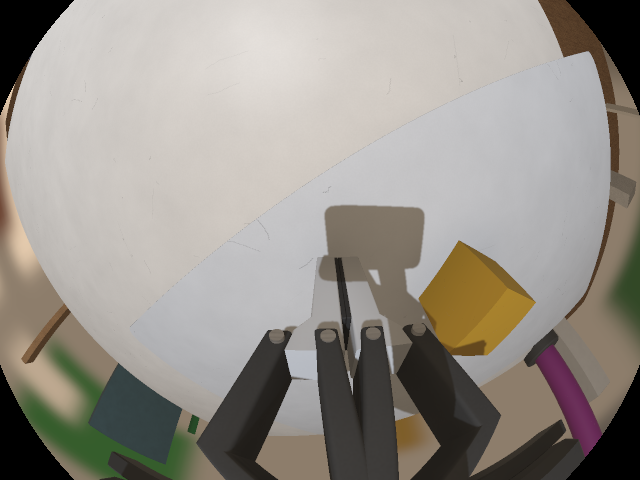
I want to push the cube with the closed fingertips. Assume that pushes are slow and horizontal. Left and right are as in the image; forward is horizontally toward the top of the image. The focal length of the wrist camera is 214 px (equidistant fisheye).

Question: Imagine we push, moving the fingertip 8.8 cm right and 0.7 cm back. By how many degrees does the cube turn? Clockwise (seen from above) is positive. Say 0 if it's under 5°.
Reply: 15

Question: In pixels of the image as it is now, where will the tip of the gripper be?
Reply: (471, 276)

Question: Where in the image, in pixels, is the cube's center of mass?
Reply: (477, 301)

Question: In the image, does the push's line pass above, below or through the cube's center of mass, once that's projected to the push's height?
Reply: Above it

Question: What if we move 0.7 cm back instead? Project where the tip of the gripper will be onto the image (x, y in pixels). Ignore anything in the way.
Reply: (336, 284)

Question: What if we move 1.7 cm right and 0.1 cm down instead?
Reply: (370, 272)

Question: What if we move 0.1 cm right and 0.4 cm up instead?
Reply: (339, 278)

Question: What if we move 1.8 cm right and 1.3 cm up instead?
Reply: (377, 289)

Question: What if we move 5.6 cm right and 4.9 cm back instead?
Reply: (414, 327)

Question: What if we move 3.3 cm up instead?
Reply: (343, 324)
